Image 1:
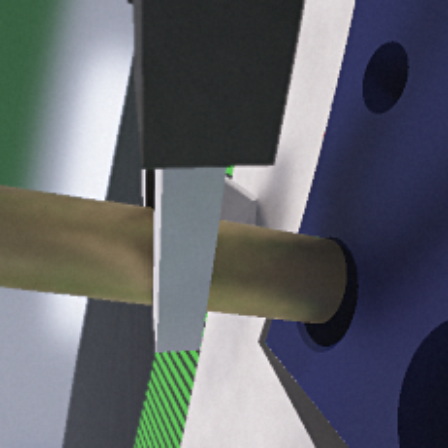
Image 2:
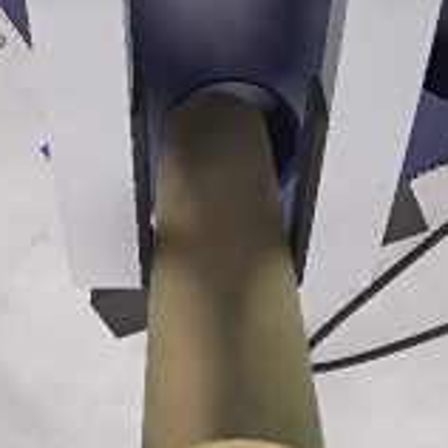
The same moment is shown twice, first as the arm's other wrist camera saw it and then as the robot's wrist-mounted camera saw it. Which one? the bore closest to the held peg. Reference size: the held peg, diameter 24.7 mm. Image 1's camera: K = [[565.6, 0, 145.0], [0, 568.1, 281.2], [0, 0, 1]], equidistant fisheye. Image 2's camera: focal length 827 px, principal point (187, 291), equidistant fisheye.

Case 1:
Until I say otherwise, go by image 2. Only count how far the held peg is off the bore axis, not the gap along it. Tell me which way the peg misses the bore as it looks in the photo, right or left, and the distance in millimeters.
Left, 4 millimeters
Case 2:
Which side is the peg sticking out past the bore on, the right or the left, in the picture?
left
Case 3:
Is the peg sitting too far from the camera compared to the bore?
No
